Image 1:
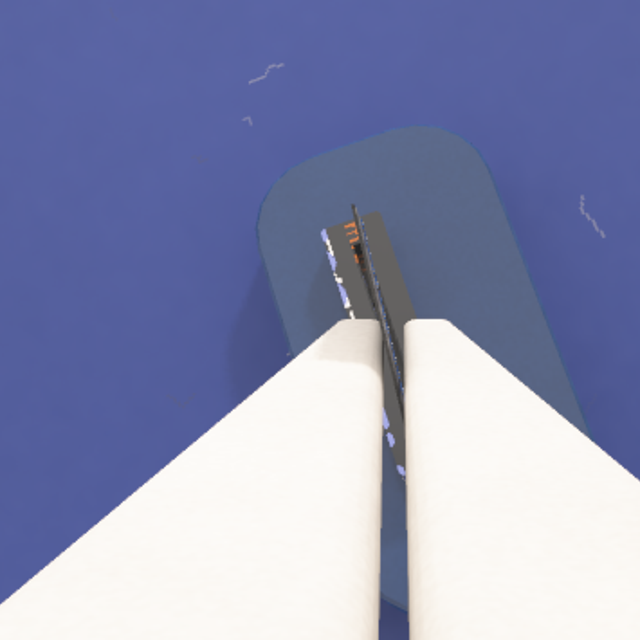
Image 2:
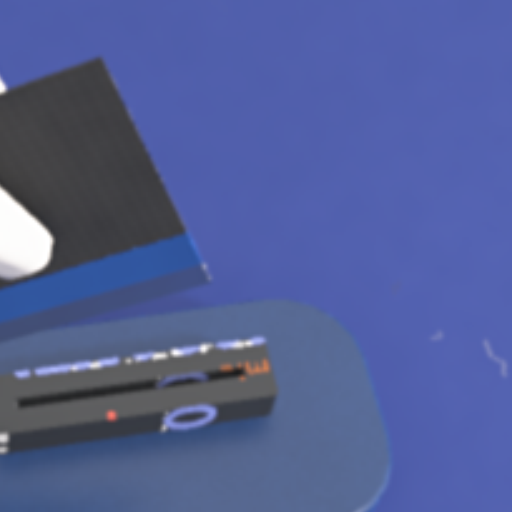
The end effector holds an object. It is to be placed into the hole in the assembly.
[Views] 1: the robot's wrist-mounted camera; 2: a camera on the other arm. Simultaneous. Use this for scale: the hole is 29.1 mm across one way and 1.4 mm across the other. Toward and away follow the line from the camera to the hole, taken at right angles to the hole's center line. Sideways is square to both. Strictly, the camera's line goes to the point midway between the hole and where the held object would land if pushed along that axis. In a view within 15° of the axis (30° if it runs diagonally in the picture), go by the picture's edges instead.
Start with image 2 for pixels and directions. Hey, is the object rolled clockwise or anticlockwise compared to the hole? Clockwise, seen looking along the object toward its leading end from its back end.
clockwise
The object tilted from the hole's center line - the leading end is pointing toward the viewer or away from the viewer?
away
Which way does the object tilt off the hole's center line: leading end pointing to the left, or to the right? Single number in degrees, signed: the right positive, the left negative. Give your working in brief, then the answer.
Leading end at [91, 315]
20 mm back along its center line: [26, 218]
If it were straight, that would be at [99, 197]
The difference has a component of 71.5 px to the left
At about 9.91 px/mm, that's 71.5 / 9.91 = 7.2 mm
Its back end leans asin(7.2 / 20) = 21° that way, so its leading end points to the right
So: +21
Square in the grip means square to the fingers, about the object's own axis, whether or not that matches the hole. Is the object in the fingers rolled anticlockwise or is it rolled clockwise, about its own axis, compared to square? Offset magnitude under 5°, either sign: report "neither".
anticlockwise
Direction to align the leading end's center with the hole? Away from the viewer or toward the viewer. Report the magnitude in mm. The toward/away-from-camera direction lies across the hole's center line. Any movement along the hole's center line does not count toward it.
1.8 mm away
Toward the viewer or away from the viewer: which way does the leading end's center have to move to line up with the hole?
away
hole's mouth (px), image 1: [389, 338]
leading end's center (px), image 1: [388, 338]
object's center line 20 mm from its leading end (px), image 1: [389, 347]
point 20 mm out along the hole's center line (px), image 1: [368, 286]
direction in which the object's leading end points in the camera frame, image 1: [-0.01, -0.06, 1.00]
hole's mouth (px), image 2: [131, 385]
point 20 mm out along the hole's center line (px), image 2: [143, 289]
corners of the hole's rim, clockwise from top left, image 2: [16, 397], [242, 365], [245, 374], [18, 406]
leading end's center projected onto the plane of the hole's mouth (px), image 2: [85, 394]
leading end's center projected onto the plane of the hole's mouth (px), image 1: [404, 377]
